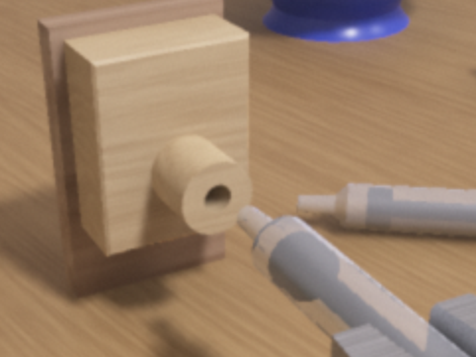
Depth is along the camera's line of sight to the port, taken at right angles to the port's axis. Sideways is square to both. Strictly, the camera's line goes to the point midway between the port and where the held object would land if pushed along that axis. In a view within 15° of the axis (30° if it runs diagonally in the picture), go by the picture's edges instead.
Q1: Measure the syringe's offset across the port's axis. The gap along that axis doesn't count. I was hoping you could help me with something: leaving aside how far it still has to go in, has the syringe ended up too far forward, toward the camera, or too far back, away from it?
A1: forward

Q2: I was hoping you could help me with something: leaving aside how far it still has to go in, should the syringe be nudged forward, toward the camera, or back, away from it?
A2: back

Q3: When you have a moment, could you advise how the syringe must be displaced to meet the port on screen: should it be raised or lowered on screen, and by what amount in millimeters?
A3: Lowered, 1.1 mm

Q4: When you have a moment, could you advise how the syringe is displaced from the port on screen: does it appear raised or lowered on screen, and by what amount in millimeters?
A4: Raised, 1.1 mm
